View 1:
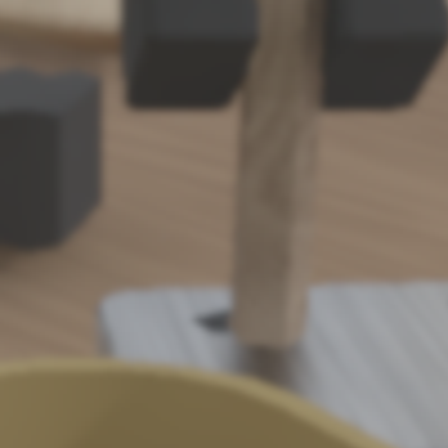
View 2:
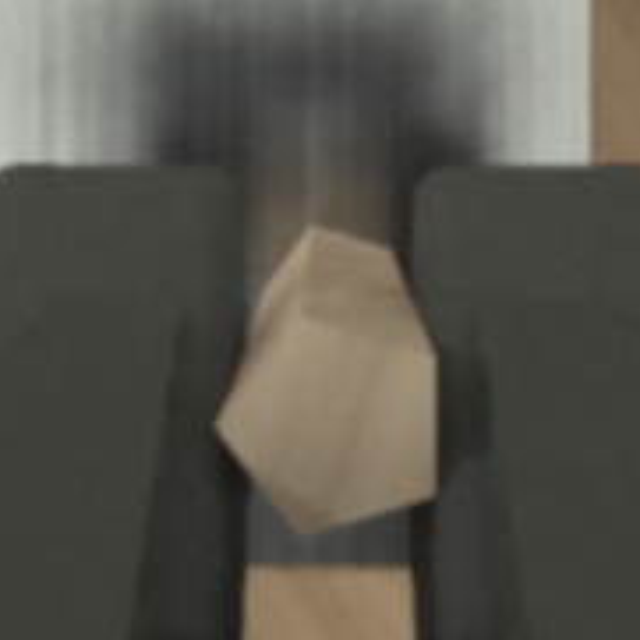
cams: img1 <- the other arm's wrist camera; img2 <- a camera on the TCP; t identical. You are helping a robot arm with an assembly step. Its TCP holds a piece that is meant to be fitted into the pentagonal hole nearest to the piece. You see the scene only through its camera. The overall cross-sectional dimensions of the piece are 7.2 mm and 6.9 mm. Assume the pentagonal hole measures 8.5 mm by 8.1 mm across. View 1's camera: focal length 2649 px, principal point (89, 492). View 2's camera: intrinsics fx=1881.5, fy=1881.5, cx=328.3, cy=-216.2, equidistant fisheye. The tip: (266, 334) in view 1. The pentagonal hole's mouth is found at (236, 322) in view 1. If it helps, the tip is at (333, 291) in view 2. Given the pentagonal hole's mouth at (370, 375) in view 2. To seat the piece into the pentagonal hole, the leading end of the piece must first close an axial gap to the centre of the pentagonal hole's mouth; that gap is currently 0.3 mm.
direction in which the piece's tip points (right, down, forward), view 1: [-0.02, 0.92, 0.38]
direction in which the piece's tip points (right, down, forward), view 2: [0.00, 0.17, 0.99]

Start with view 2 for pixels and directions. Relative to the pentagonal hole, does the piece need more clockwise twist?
No.

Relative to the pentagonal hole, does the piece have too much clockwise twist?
Yes.

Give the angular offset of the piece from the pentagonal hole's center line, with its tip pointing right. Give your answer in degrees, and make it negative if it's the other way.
0.9

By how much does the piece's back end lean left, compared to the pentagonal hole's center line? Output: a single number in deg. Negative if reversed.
0.9
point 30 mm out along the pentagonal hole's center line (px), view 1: (244, 1)

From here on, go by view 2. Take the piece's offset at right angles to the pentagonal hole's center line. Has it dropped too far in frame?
No

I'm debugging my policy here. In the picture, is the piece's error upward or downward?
Upward
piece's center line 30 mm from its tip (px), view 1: (283, 9)
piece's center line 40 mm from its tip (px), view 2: (336, 412)
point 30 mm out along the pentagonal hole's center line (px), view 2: (399, 503)

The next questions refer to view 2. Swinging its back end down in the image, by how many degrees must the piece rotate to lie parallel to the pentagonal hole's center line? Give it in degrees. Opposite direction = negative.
1.4
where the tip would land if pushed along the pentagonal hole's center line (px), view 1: (266, 337)
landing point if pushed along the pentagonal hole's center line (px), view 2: (333, 290)

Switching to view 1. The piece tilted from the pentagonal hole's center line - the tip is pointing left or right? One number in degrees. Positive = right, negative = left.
-1.1

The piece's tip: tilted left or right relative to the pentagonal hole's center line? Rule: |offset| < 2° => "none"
none
